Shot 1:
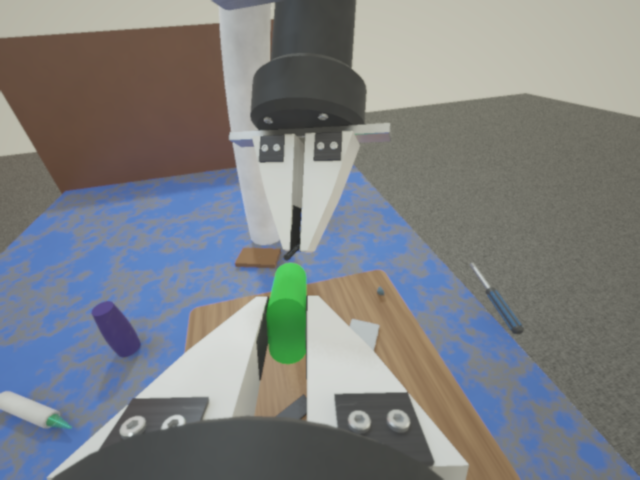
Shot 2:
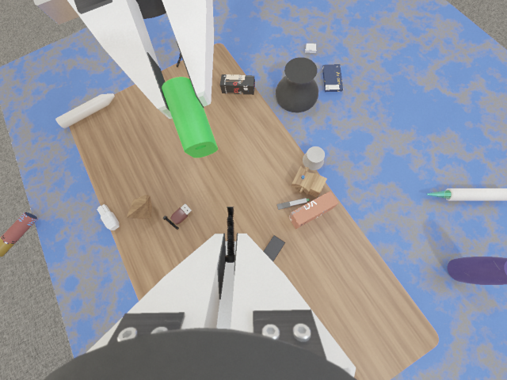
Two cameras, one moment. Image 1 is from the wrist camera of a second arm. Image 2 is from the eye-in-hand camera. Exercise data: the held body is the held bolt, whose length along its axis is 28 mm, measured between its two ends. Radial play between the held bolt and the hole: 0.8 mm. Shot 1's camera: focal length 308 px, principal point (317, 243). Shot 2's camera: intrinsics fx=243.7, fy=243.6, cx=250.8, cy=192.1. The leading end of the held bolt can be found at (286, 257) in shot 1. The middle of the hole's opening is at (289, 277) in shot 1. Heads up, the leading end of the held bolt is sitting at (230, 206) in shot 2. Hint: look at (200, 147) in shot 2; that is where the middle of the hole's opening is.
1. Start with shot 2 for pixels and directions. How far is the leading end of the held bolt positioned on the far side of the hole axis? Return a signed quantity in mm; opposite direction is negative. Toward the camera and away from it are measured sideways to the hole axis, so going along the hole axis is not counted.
2.5

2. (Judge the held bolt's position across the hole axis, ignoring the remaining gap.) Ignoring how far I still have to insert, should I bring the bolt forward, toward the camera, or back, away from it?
I should bring it forward.

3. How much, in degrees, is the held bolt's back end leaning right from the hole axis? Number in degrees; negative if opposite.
-19

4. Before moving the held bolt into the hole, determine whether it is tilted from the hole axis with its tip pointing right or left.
right

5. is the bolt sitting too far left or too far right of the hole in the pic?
too far right

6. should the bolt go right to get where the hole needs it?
no
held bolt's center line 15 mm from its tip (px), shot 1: (295, 248)
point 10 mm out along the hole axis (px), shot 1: (290, 269)
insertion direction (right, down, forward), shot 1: [0.03, 0.33, -0.94]
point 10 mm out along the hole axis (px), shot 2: (207, 166)
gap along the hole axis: 32.8 mm
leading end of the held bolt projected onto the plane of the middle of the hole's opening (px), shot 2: (208, 146)
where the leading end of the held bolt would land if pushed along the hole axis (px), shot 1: (281, 283)

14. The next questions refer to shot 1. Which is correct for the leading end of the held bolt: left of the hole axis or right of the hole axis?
left

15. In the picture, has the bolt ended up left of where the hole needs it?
Yes

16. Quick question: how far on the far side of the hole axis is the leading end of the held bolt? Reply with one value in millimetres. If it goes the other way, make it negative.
3.6

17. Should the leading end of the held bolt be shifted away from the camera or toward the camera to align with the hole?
toward
